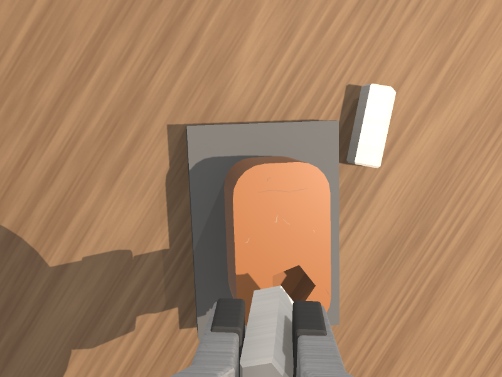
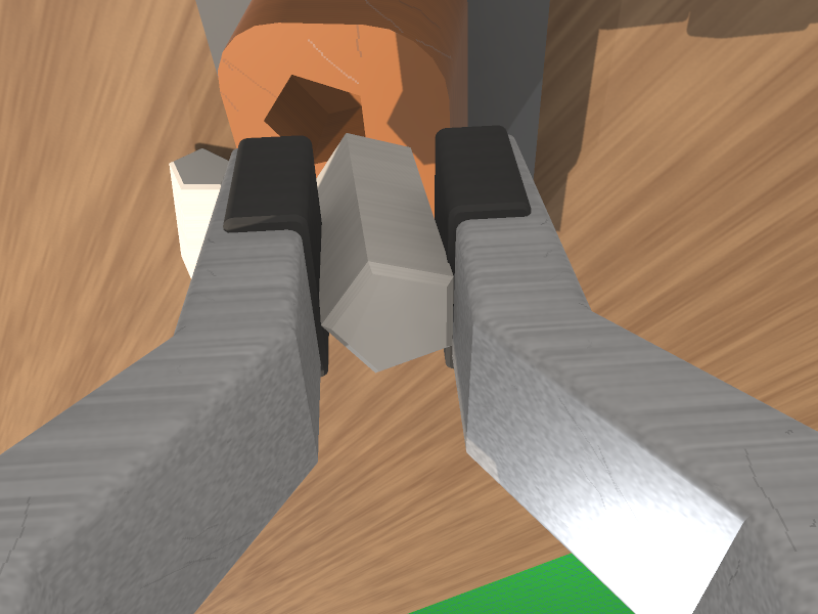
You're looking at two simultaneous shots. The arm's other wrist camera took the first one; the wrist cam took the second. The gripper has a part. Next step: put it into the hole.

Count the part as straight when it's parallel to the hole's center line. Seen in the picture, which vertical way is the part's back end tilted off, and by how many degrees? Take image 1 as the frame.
Down, 14°

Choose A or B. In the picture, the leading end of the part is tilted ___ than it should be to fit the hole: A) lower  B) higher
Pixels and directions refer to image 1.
B

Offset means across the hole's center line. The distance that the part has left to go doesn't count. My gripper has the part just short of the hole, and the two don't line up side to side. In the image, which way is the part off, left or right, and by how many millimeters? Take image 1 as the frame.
Left, 10 mm

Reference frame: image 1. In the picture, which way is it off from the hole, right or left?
left

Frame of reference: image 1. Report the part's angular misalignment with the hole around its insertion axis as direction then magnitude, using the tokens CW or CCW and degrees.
CW 2

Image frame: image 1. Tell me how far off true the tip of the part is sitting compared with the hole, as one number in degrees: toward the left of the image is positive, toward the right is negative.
-16°
